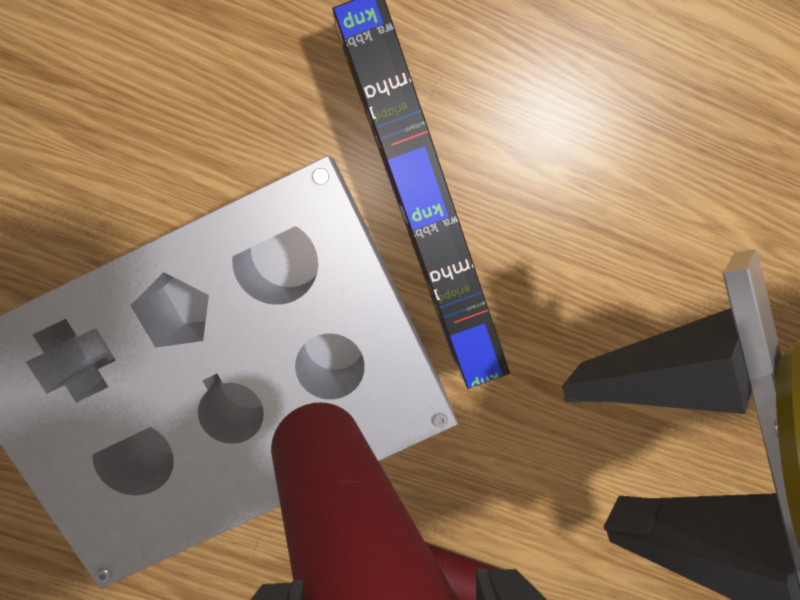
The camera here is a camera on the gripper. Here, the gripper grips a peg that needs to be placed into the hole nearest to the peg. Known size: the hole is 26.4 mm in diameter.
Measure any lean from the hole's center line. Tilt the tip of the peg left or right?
Right
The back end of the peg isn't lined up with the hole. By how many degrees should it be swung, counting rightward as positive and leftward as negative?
-12°
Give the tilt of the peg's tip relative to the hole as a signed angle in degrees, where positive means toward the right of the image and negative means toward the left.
-12°
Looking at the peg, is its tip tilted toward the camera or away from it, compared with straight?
away
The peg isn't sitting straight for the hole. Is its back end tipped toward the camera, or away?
Toward
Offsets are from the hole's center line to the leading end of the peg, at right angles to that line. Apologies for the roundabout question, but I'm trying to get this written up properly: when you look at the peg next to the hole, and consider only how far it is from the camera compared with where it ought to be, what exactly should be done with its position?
Move it farther from the camera
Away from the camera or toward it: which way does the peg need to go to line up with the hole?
away
